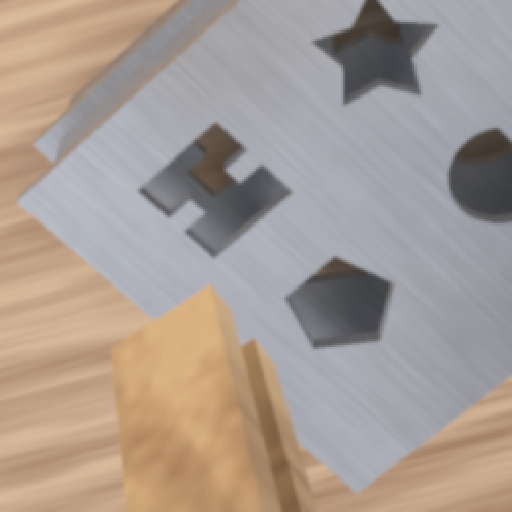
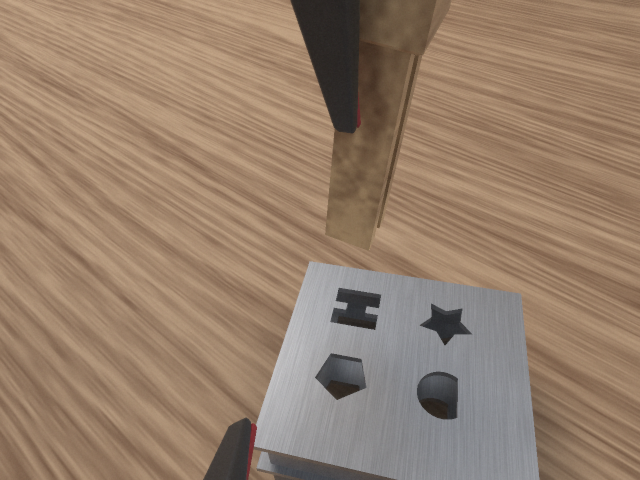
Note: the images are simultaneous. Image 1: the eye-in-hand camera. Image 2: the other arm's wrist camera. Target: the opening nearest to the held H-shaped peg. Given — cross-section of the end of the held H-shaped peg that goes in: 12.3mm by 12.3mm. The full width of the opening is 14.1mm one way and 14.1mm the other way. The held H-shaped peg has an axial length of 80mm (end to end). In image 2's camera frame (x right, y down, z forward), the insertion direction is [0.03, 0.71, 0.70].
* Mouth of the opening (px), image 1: (215, 191)
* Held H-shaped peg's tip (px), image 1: (193, 356)
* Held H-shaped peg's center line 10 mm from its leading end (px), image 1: (206, 420)
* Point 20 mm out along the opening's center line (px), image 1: (215, 279)
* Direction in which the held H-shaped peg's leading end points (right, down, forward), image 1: [-0.14, -0.34, 0.93]
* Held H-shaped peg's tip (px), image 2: (355, 226)
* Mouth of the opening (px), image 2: (356, 307)
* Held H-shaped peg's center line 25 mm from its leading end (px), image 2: (366, 155)
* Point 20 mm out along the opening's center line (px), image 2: (358, 265)
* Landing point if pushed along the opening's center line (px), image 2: (351, 303)
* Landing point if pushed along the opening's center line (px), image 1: (198, 193)
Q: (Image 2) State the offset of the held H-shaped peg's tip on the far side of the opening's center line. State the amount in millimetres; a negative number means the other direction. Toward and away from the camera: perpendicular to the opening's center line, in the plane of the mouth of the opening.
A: 2
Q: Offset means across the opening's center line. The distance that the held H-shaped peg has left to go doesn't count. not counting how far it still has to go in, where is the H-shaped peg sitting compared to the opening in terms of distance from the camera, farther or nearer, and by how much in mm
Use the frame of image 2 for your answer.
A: farther, 2 mm
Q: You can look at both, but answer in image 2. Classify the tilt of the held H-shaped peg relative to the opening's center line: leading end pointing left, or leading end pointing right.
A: Left
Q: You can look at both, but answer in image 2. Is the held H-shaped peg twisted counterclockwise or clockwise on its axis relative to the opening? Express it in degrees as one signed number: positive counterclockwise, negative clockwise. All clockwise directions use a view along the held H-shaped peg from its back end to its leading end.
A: -11
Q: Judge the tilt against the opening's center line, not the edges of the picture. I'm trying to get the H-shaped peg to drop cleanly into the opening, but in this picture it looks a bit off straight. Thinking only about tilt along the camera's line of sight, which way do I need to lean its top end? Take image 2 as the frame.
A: Away from the camera
